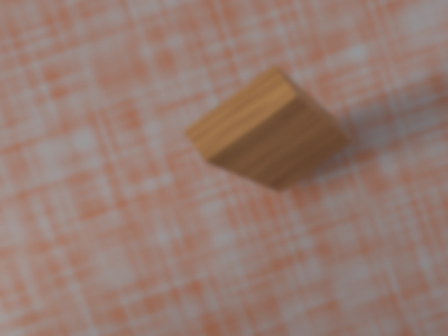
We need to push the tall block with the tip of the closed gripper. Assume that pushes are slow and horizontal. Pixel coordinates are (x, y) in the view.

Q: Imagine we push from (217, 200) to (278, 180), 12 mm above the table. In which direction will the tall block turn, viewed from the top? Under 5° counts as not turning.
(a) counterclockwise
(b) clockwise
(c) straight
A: a
